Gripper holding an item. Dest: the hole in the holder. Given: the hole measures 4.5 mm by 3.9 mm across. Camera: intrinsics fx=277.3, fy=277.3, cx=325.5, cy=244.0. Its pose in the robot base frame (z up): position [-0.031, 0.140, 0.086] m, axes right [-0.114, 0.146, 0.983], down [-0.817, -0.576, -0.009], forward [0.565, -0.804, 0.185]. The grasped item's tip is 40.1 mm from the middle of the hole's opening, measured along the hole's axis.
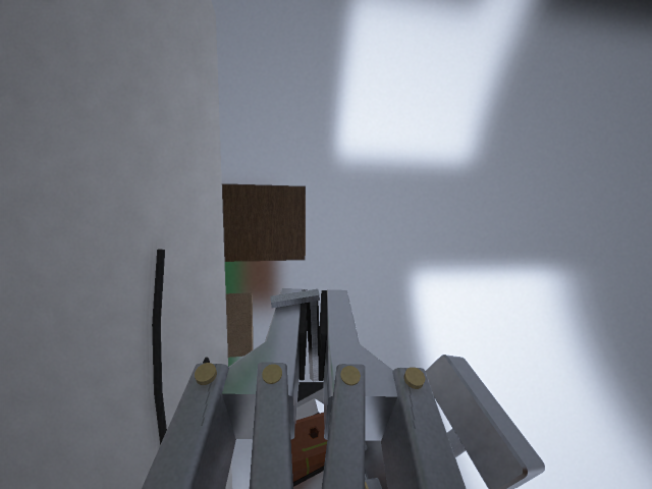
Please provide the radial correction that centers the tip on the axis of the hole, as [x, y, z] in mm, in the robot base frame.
[-1.9, 0.7, 0.4]

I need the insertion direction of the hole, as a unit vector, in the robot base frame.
[-0.35, -0.93, 0.05]

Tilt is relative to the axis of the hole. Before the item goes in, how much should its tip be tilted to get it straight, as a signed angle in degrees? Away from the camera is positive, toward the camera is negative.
+10°

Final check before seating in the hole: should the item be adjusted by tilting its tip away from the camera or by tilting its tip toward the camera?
It should be adjusted by tilting its tip 10° away from the camera.

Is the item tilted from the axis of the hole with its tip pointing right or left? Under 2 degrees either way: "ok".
Right

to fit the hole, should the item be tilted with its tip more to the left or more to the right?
left

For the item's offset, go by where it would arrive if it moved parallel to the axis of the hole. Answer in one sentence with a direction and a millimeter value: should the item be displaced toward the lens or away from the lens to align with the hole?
It should be displaced 2 mm toward the lens.

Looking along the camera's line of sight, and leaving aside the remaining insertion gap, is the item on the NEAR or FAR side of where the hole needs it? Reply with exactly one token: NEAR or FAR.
FAR

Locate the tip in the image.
(315, 377)

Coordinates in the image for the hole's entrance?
(313, 432)

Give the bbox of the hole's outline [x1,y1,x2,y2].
[309, 427, 318, 438]

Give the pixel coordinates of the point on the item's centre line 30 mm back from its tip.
(312, 311)

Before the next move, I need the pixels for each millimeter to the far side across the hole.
2.5

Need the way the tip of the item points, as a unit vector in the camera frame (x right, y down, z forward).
[0.01, 0.91, 0.42]

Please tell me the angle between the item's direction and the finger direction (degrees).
100 degrees

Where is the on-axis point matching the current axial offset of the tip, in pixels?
(316, 383)

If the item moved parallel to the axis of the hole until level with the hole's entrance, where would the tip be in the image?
(312, 427)

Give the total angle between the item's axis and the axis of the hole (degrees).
10 degrees
